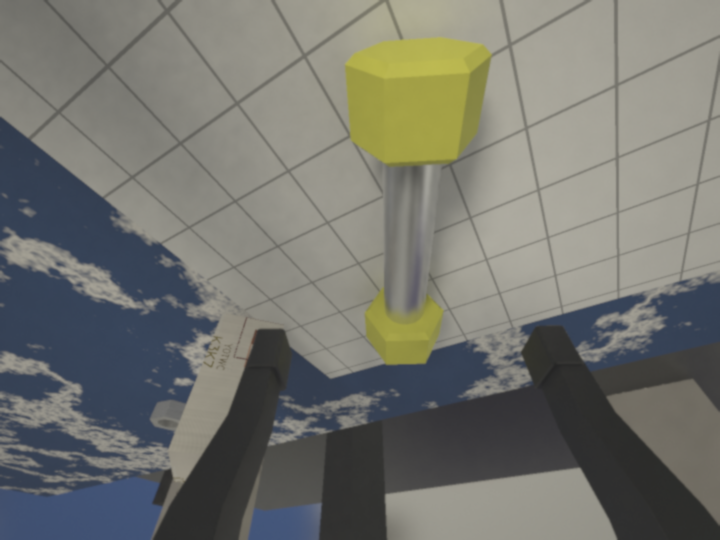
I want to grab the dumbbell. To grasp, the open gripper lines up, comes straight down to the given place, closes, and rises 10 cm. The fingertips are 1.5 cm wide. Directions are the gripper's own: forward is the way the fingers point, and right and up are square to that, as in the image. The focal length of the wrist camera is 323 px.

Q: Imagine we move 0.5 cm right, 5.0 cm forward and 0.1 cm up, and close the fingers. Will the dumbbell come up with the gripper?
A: No.
